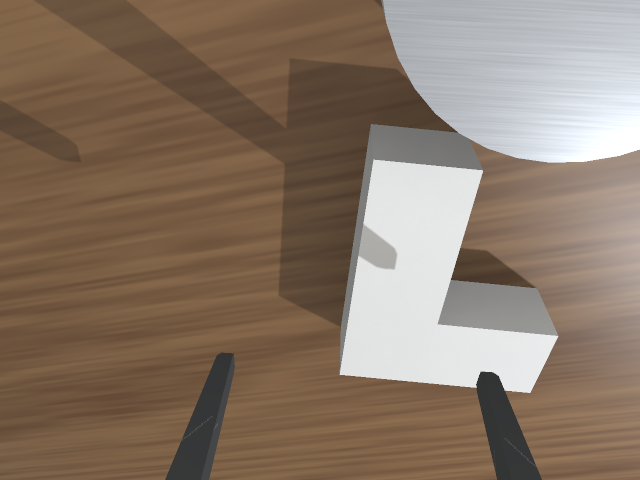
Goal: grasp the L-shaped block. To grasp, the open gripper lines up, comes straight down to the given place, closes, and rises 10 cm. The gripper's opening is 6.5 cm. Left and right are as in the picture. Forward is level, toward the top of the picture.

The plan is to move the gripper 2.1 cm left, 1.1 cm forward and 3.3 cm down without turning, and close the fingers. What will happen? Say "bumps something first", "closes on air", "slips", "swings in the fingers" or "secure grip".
bumps something first

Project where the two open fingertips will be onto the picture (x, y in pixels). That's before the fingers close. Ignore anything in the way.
(184, 252) and (394, 267)

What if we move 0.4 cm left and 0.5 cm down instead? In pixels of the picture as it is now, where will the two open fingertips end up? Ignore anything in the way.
(221, 347) and (458, 364)
